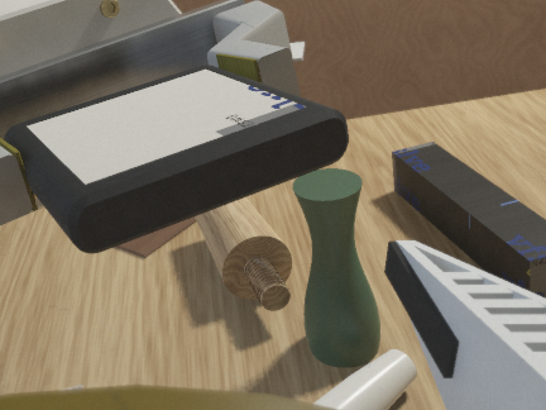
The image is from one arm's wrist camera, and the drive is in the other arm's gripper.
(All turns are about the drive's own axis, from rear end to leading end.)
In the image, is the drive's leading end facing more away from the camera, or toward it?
toward

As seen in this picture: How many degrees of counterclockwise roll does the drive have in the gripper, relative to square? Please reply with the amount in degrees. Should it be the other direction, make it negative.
-2
